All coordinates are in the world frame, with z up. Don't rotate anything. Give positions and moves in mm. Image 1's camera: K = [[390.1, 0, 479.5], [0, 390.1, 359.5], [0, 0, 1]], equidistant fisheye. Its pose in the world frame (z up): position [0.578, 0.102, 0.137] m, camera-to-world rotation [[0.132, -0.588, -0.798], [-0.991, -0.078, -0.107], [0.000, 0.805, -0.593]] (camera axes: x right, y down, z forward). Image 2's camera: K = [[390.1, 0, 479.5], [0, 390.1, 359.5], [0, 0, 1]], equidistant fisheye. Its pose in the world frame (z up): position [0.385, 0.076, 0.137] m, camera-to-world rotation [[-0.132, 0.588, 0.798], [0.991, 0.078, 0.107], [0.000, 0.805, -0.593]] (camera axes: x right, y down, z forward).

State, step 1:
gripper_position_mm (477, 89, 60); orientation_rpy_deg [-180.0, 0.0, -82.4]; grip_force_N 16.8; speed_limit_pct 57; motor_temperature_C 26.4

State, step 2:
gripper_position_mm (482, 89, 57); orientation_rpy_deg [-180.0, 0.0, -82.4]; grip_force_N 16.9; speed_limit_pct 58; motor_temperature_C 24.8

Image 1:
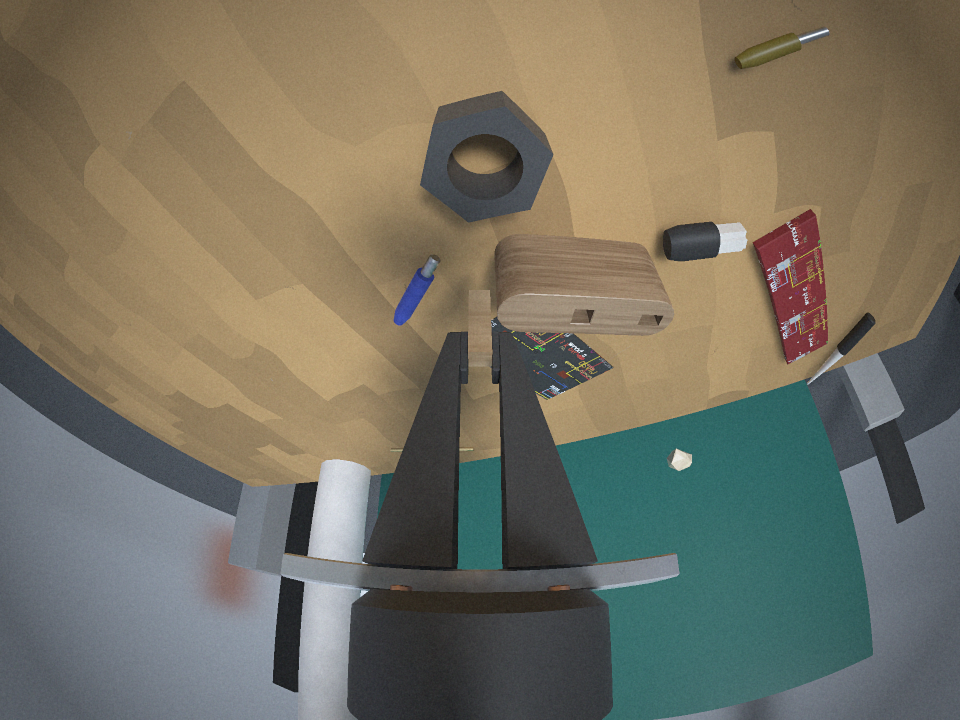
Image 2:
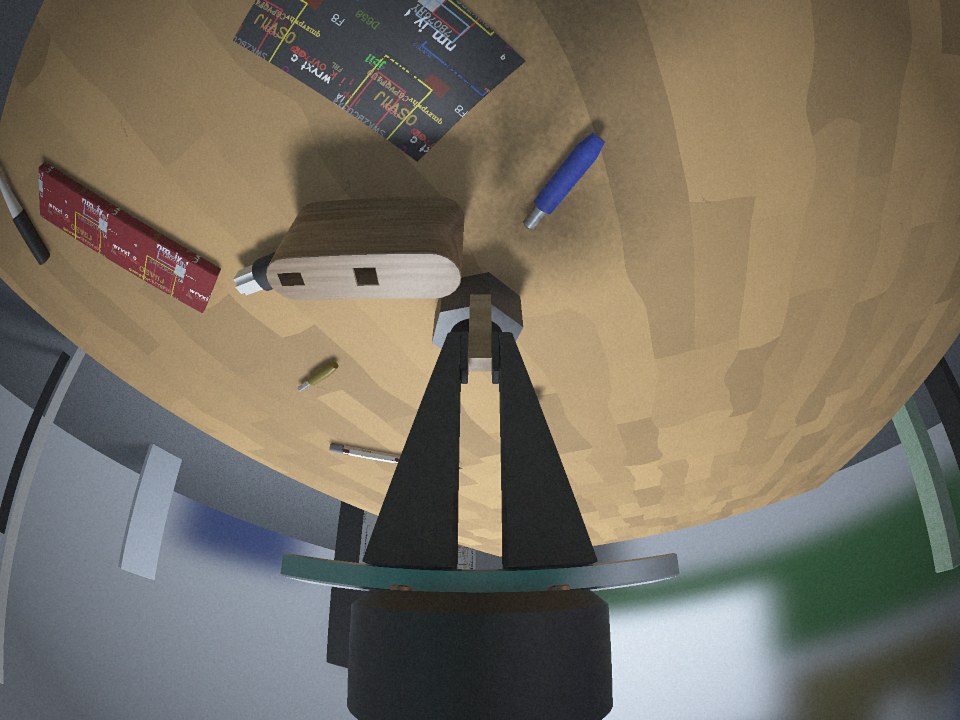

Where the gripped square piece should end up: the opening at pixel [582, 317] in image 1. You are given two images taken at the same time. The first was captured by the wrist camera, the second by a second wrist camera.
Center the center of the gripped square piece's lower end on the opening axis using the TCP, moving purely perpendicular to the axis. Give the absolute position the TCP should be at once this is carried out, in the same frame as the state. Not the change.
(476, 48, 57)

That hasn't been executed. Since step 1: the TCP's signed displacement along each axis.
(5, 0, -3)
